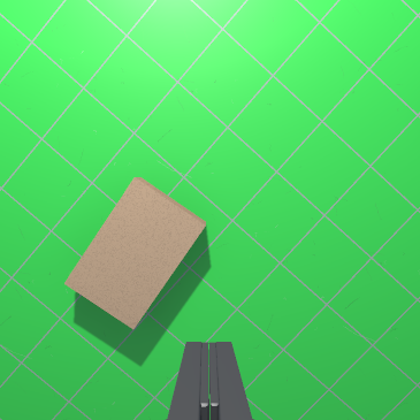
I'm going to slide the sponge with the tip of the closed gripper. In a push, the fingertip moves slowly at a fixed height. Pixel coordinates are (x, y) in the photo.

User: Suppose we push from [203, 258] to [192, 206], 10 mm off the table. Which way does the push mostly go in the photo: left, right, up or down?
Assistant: up

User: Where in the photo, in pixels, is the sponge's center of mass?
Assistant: [137, 251]

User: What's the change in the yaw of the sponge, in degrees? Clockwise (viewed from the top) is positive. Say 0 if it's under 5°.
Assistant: -21
